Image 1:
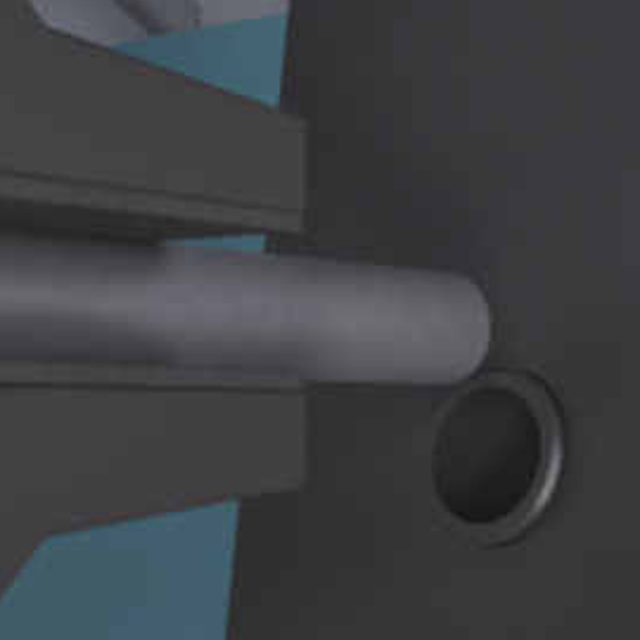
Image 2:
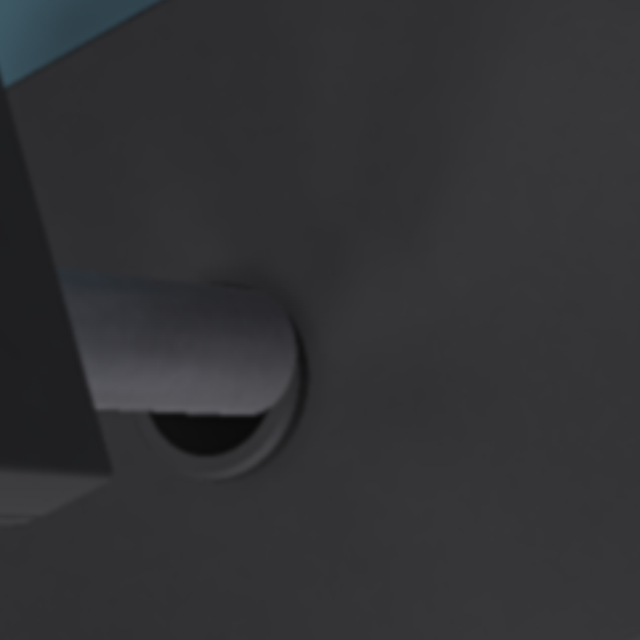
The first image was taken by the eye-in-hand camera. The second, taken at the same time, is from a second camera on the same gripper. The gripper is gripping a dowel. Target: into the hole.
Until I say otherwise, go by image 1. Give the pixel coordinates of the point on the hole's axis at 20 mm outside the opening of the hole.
(261, 406)

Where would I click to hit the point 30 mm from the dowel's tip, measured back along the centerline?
(65, 302)

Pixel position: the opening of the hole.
(485, 454)

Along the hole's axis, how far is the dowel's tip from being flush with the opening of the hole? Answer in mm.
6 mm

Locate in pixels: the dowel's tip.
(458, 329)

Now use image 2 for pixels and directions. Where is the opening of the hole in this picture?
(209, 380)

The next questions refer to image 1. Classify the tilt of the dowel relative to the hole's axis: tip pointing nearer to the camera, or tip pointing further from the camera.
Further

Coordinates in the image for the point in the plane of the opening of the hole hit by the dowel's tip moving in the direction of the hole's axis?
(519, 347)

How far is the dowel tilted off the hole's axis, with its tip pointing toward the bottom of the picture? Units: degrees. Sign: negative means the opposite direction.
-9

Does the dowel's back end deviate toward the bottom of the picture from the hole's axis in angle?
Yes

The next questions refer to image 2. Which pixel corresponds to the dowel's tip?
(259, 353)

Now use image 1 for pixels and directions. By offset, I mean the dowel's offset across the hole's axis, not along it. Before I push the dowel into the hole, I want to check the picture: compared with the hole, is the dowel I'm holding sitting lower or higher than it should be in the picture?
higher

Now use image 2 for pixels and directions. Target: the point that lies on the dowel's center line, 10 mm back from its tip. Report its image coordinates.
(135, 343)

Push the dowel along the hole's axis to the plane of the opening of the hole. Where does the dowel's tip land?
(316, 364)

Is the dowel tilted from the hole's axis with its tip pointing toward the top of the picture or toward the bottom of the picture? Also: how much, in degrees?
Up, 5°

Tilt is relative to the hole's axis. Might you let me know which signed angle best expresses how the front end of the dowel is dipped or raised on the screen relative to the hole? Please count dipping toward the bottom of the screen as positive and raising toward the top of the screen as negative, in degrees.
-5°
